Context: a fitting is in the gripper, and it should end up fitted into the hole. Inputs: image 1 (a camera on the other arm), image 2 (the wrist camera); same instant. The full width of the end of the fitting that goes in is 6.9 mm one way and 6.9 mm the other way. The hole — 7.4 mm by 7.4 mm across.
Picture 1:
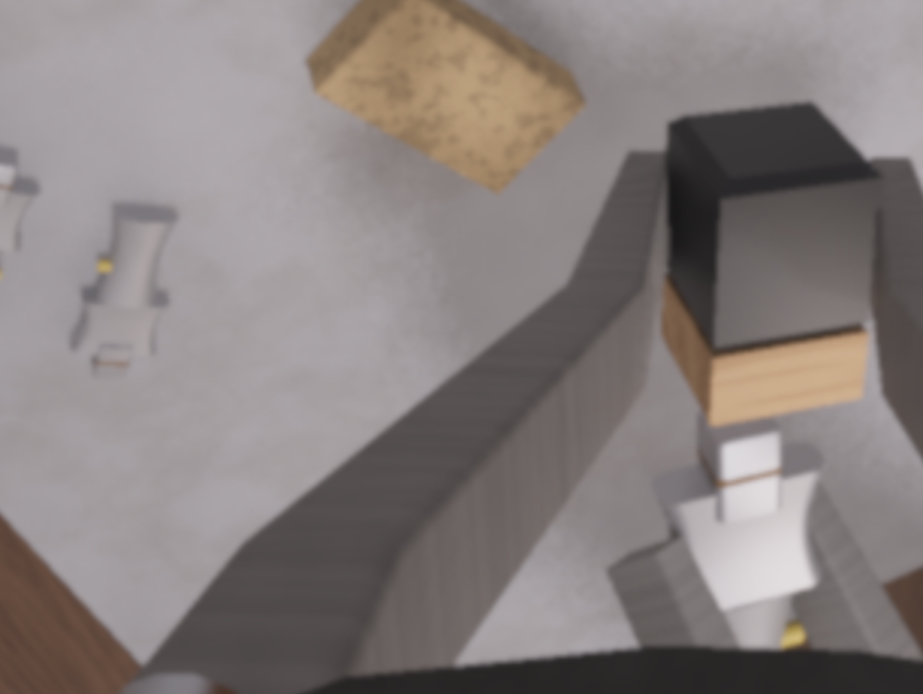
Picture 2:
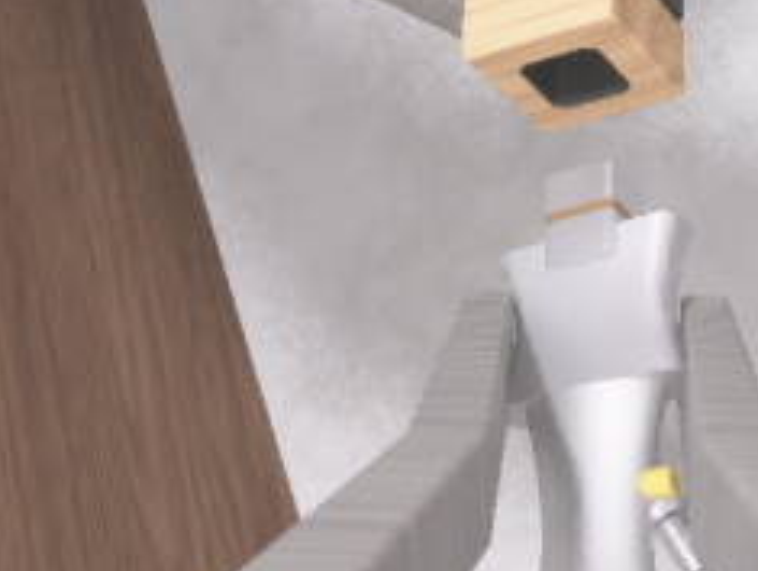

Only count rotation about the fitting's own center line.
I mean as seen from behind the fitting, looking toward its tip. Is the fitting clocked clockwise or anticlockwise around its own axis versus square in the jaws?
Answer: anticlockwise

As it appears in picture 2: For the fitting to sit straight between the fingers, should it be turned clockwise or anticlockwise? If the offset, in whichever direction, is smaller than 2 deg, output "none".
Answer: clockwise

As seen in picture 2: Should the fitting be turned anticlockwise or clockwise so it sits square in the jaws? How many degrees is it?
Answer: clockwise, 28 deg
